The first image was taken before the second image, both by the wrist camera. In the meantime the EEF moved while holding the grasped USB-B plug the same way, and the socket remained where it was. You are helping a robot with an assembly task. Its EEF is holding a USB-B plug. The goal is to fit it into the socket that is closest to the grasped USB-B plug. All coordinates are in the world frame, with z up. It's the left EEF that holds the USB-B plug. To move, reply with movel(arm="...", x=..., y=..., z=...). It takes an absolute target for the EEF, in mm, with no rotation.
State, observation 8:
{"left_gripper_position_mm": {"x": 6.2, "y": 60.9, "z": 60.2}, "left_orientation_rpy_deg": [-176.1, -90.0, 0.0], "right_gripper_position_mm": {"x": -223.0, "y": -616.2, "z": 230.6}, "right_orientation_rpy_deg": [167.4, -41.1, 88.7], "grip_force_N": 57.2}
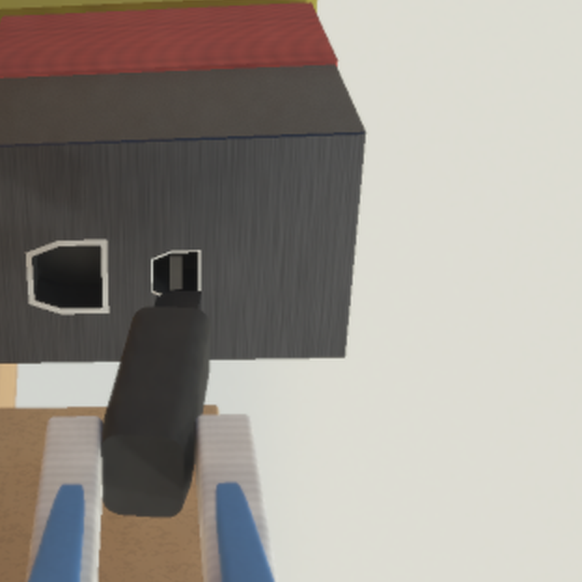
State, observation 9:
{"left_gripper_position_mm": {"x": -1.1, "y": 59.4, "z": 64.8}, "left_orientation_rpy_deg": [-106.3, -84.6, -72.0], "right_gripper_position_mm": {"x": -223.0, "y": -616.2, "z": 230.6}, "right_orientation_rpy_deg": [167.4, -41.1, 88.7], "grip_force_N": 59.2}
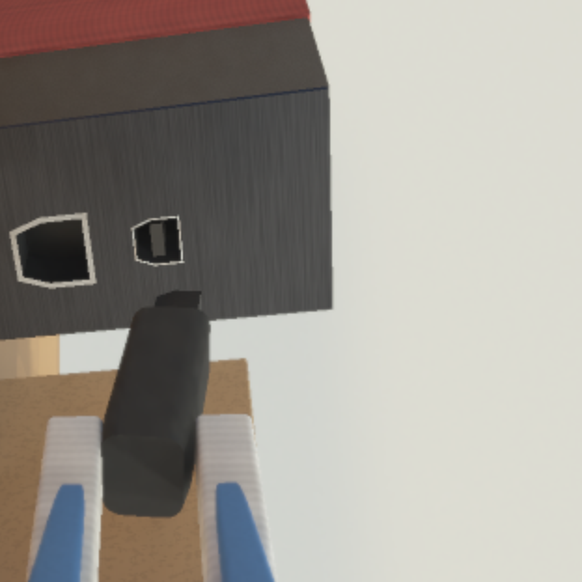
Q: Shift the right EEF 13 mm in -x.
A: movel(arm="right", x=-236.0, y=-616.2, z=230.6)
